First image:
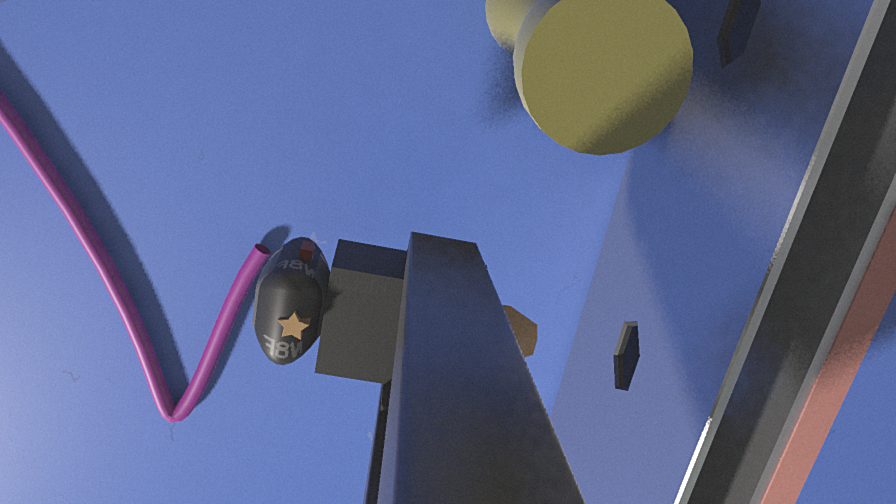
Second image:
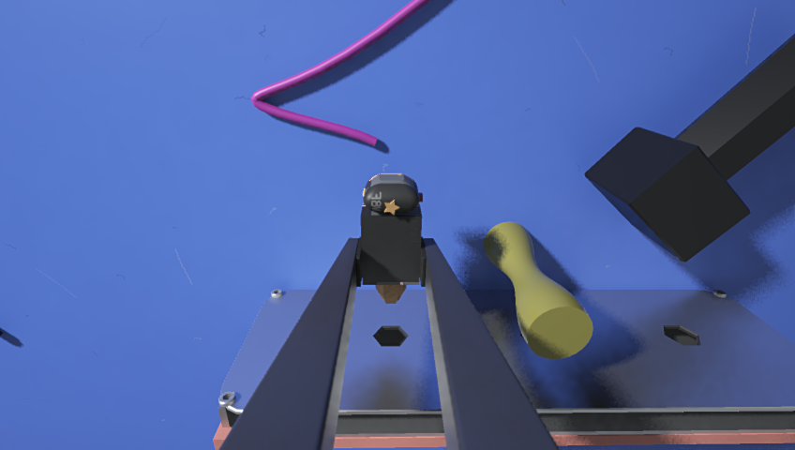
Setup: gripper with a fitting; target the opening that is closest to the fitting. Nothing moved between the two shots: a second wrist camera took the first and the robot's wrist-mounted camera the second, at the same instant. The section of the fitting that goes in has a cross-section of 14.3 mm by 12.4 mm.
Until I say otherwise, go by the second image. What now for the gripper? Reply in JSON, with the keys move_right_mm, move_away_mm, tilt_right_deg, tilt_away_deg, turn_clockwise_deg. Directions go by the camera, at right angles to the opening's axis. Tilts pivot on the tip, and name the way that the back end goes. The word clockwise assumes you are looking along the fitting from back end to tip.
{"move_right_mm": 0.0, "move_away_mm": 0.0, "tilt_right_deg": 0, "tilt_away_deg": 0, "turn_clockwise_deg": 0}
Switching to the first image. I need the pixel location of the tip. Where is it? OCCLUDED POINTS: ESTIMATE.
(533, 339)
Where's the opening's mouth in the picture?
(626, 355)
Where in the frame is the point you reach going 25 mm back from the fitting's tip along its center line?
(420, 320)
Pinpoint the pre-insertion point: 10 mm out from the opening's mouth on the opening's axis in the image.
(582, 348)
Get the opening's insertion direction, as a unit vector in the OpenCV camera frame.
[0.98, 0.17, 0.10]
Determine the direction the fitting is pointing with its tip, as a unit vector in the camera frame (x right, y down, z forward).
[0.98, 0.17, 0.10]
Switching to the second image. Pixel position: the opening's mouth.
(390, 335)
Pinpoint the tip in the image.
(390, 299)
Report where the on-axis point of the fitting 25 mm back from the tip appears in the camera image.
(391, 252)
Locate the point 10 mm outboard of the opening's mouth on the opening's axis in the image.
(390, 319)
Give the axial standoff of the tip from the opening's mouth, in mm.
21.1
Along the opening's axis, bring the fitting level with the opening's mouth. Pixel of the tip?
(390, 335)
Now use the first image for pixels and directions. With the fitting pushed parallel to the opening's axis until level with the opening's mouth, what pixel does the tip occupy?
(626, 355)
